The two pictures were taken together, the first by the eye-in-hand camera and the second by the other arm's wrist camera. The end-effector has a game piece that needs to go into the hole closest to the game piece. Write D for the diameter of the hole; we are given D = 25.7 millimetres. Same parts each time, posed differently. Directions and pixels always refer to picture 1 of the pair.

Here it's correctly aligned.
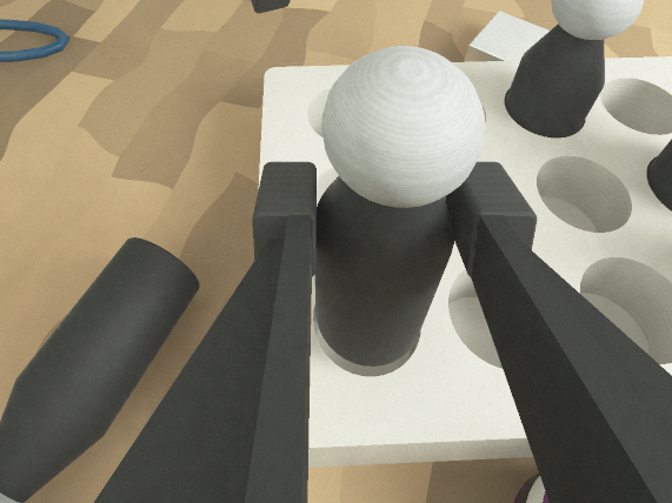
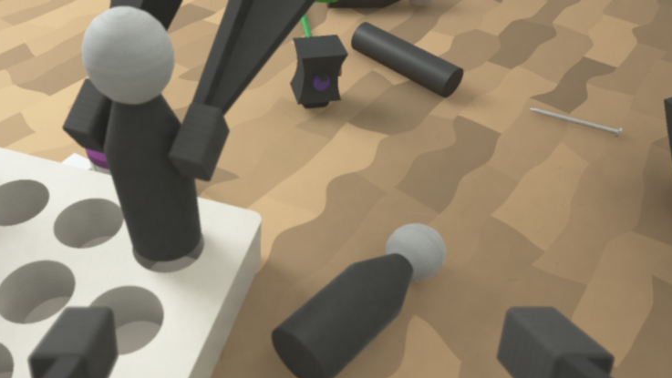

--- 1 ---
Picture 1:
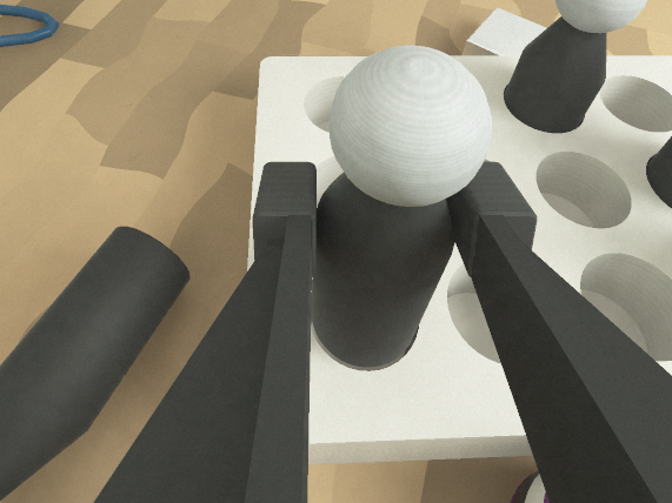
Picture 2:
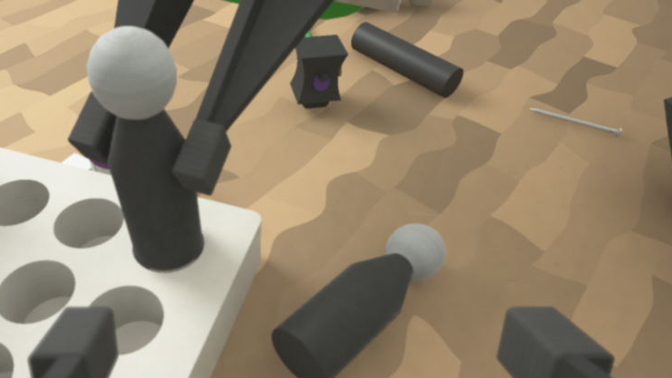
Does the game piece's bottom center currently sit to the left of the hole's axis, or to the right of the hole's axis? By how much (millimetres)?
0 mm
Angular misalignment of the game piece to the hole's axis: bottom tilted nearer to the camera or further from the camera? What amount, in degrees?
0 deg
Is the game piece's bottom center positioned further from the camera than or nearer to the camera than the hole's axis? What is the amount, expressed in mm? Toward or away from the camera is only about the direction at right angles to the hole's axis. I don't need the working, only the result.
0 mm
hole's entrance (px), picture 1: [363, 310]

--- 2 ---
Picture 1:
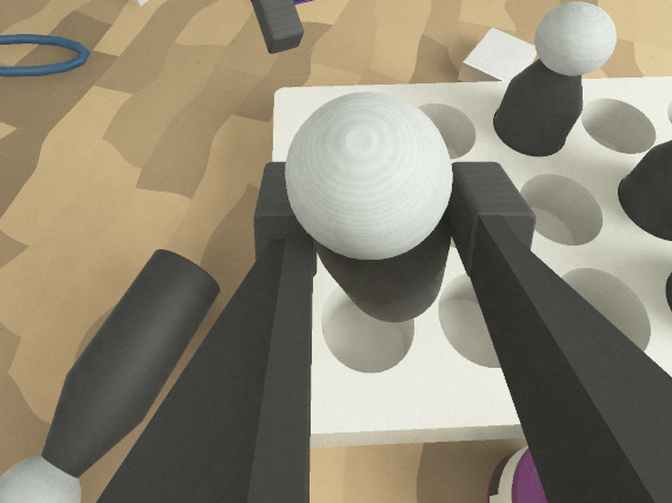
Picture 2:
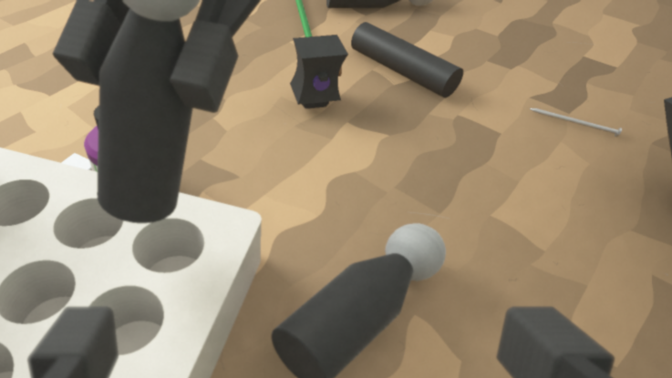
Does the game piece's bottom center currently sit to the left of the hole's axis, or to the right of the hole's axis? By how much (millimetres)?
3 mm right
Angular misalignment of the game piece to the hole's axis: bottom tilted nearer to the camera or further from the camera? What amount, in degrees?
14 deg further
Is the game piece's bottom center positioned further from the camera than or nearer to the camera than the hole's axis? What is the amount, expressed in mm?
6 mm further
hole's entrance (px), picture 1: [367, 321]

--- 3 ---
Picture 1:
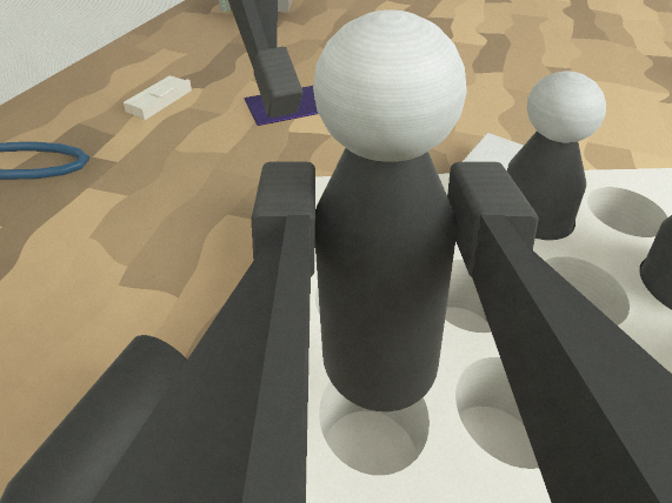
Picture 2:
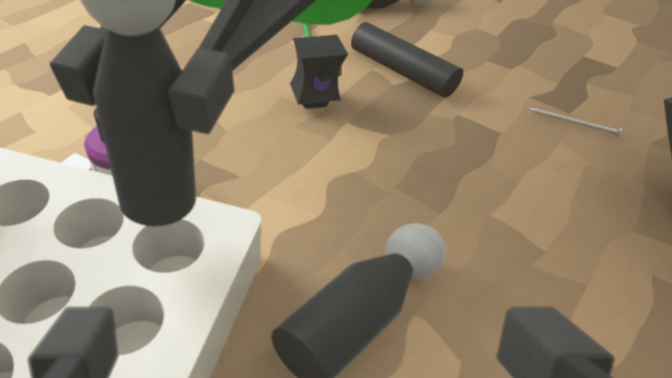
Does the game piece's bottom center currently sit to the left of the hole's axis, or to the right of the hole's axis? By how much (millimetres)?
0 mm
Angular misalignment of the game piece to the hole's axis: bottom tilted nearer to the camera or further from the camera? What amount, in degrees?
2 deg further
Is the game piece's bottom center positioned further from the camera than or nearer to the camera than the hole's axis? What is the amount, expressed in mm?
0 mm
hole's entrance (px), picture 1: [373, 413]

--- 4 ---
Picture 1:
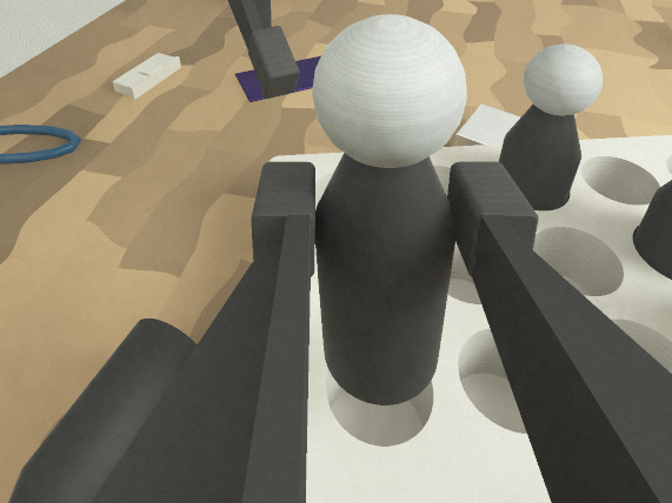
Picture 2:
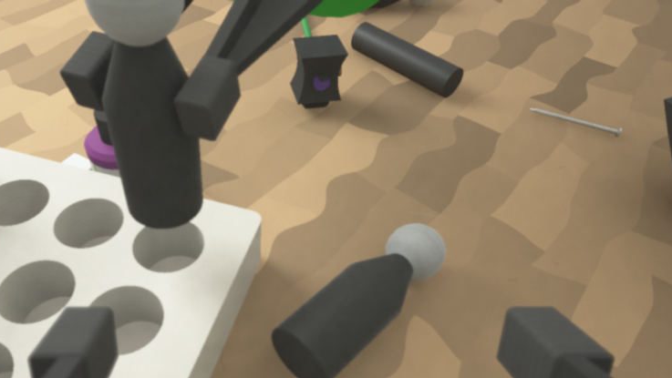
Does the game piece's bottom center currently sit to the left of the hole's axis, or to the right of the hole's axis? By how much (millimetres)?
1 mm left
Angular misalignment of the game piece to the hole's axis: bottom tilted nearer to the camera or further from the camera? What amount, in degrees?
1 deg further
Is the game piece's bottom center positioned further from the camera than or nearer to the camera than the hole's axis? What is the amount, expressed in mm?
2 mm nearer
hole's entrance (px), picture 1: [379, 386]

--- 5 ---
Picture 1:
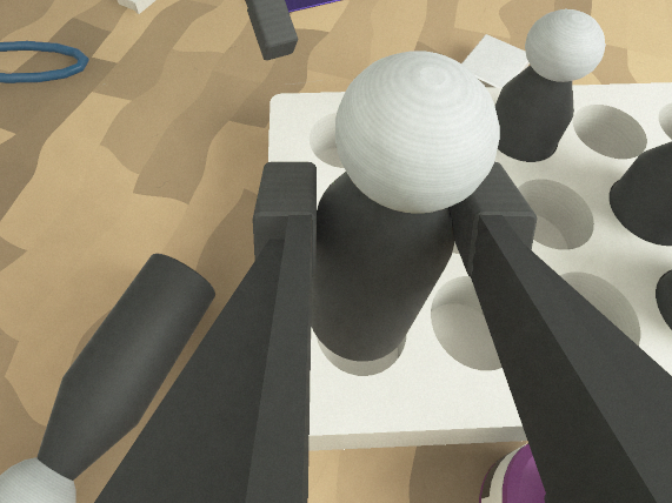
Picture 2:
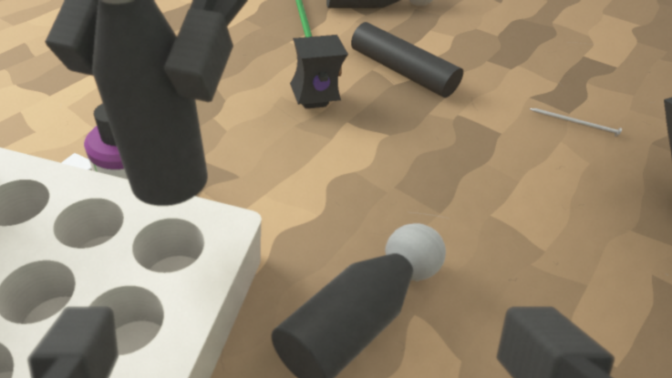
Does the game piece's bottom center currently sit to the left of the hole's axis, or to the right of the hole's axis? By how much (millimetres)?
1 mm left
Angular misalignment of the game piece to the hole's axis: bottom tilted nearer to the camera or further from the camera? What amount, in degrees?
1 deg nearer
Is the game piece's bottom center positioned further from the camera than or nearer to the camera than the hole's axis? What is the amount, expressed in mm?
5 mm nearer
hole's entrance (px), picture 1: [360, 325]
